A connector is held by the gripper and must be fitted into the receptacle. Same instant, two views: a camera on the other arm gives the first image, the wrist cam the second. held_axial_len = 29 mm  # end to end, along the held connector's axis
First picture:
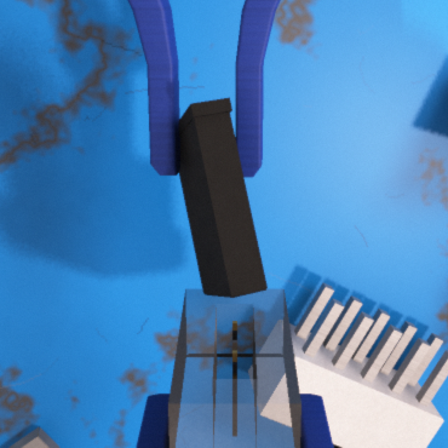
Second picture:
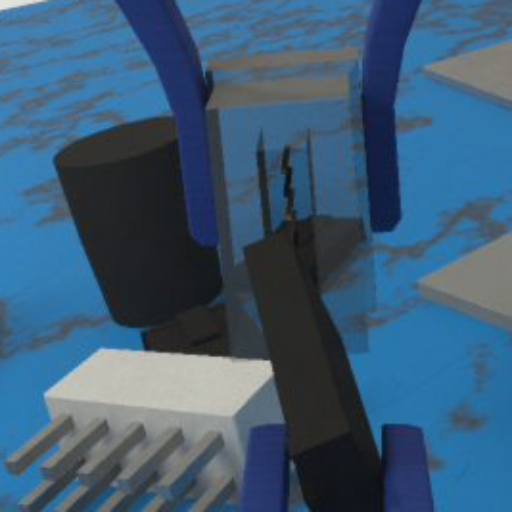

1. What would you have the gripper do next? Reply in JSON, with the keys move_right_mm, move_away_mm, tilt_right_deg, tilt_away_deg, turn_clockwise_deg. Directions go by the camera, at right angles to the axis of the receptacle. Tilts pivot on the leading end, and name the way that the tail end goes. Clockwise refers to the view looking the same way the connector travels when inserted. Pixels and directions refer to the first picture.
{"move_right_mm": 0.3, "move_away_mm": -5.7, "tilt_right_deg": 12, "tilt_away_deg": -23, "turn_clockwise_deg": 16}

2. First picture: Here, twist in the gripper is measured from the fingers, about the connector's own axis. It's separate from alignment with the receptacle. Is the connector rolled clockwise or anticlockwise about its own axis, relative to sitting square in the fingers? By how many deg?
18 degrees anticlockwise
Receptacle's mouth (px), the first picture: (234, 337)
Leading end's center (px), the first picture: (233, 292)
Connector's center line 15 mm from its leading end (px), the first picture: (213, 199)
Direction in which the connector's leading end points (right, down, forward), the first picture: [0.21, 0.97, -0.12]
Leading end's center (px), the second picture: (293, 293)
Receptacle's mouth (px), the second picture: (288, 234)
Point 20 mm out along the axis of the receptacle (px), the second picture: (281, 305)
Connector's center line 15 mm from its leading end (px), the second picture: (323, 394)
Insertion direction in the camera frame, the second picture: [0.01, -0.21, 0.98]
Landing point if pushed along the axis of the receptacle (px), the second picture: (295, 277)
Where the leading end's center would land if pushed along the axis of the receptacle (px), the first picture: (233, 319)
